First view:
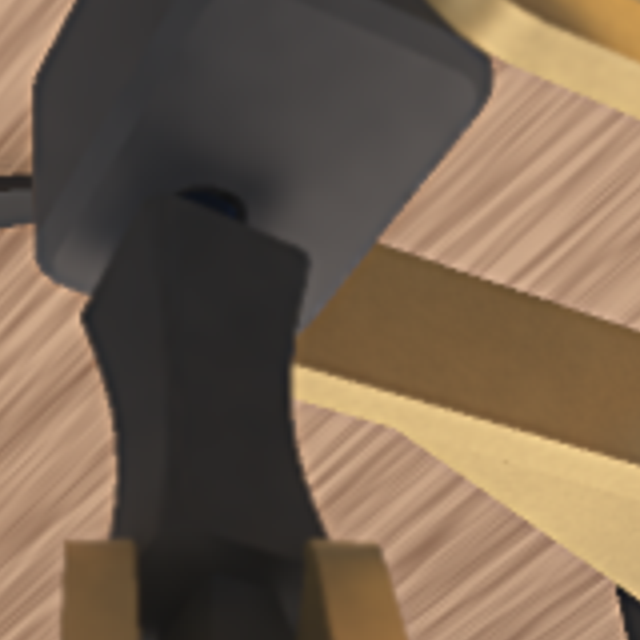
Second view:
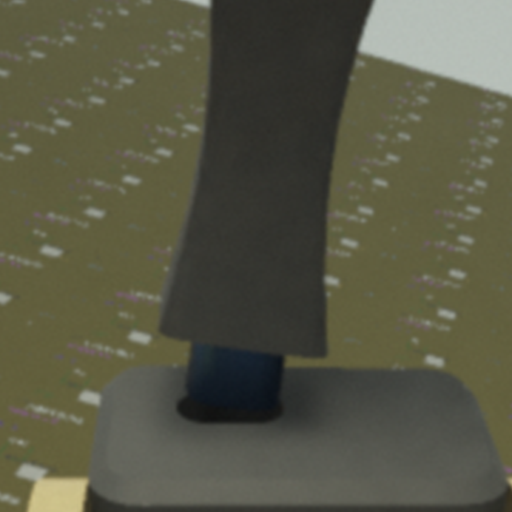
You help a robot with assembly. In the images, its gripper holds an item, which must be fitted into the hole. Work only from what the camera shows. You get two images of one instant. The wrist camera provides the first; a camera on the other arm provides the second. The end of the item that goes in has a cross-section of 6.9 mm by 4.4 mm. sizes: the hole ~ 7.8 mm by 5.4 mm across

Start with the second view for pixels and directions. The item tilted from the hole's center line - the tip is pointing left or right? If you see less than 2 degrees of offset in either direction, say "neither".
left

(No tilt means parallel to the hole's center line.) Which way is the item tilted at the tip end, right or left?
Left

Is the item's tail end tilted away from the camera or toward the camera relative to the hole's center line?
away

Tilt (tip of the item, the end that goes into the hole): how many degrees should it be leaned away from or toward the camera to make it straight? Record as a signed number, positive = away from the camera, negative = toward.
4°

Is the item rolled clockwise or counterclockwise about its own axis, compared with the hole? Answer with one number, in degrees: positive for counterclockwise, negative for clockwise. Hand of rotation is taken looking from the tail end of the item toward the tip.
0

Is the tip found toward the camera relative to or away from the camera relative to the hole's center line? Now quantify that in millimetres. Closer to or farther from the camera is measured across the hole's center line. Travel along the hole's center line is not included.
away, 0.4 mm

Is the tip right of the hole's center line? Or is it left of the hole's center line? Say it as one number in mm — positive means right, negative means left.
0.1
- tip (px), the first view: (191, 233)
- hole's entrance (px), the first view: (196, 230)
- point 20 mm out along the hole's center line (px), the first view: (213, 485)
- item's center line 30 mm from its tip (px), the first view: (213, 588)
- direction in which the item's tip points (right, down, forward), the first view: [-0.10, -0.80, 0.59]
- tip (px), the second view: (232, 397)
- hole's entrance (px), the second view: (230, 407)
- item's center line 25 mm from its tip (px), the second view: (282, 29)
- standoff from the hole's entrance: 0.6 mm
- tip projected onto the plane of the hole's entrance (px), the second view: (232, 404)
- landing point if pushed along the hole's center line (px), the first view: (190, 227)

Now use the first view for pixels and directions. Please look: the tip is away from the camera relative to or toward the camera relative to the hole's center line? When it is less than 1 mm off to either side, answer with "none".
none
